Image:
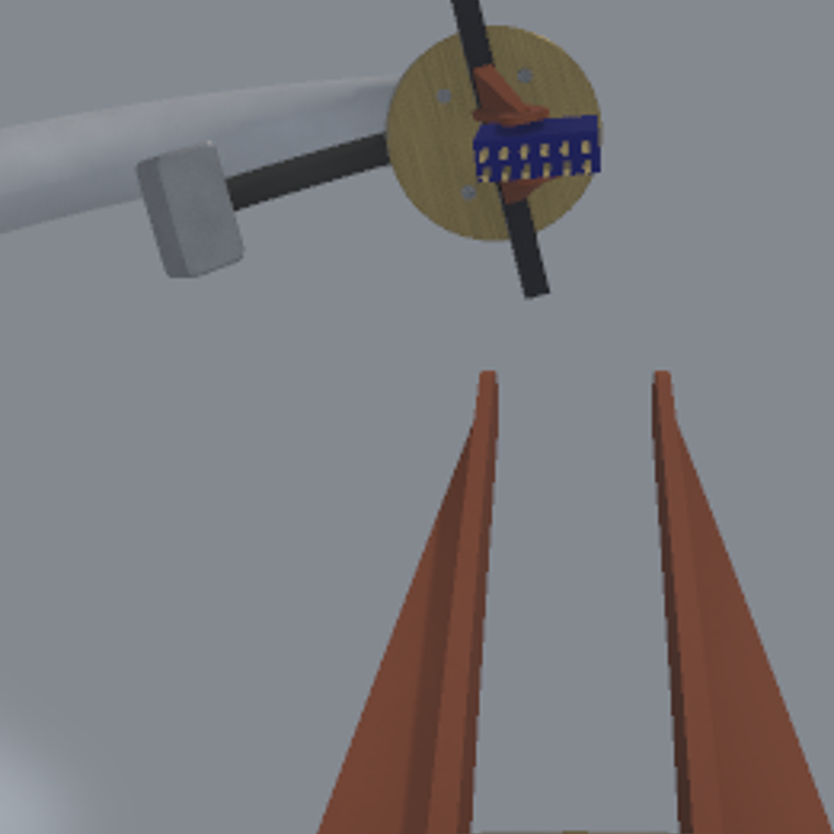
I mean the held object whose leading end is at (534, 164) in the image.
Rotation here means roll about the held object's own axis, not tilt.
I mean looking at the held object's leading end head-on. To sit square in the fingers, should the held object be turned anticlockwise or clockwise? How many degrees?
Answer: 8 deg anticlockwise
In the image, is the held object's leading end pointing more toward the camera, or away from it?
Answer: toward
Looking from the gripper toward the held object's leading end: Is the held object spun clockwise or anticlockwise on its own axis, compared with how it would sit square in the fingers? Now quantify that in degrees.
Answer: 8 deg anticlockwise
